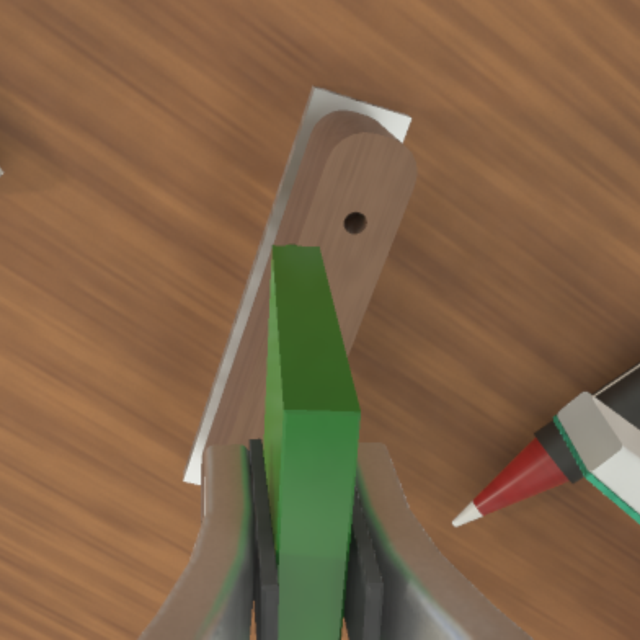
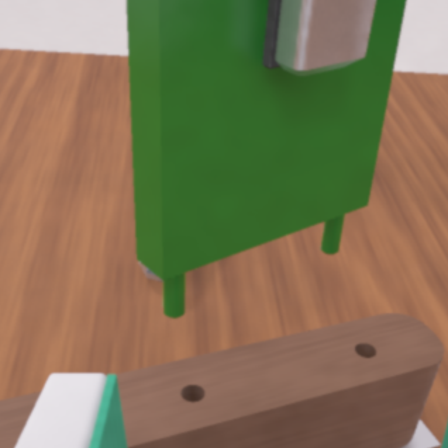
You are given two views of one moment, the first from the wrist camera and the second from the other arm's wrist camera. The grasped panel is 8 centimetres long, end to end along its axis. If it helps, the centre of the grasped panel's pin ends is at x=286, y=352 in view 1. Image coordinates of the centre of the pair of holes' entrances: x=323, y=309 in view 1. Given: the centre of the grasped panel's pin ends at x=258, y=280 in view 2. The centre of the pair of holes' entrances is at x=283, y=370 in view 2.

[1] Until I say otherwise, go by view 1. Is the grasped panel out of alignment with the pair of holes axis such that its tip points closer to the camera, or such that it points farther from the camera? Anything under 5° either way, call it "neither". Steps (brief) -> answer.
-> If it were straight, the grasped panel would be seen about 27° from end-on
It's seen about 26° from end-on
Its rear end leans 27 - 26 = 1° closer to the camera, so its tip points farther from the camera
Answer: neither
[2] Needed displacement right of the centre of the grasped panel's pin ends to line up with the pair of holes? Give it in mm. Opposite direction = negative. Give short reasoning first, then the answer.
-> Tip at x=286, y=352, pair of holes at x=323, y=309
Gap along the axis ≈ 21.5 mm
Pushed straight in, it lands at x=278, y=314
Its miss has a component of 44.4 px left
Scale that way ≈ 3.94 px/mm
Offset = 44.4 / 3.94 = 11.3 mm
Answer: +11.3
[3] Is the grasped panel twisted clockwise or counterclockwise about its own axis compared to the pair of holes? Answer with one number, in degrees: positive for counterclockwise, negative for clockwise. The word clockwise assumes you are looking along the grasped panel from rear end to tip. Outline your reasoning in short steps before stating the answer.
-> Across its tip, its midline runs from x=276, y=351 to x=296, y=352
Matched to the pair of holes, that would run from x=276, y=349 to x=295, y=354
So it's rolled about 16° counterclockwise
Answer: +16
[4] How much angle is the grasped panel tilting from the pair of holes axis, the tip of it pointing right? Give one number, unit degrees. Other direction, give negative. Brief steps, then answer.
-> Tip at x=286, y=352
50 mm back along its center line: x=297, y=479
If it were straight, that would be at x=313, y=483
The difference has a component of 14.2 px left
At about 5.87 px/mm, that's 14.2 / 5.87 = 2.4 mm
Its rear end leans asin(2.4 / 50) = 3° that way, so its tip points right
Answer: +3
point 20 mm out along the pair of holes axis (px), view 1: x=335, y=343
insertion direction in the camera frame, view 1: [-0.02, -0.34, 0.94]
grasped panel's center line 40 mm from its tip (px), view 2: x=272, y=112
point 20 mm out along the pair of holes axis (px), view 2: x=294, y=307
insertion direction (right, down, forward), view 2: [-0.08, 0.77, 0.63]
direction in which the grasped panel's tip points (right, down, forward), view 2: [-0.06, 0.80, 0.59]
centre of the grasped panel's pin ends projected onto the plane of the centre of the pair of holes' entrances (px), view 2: x=250, y=347
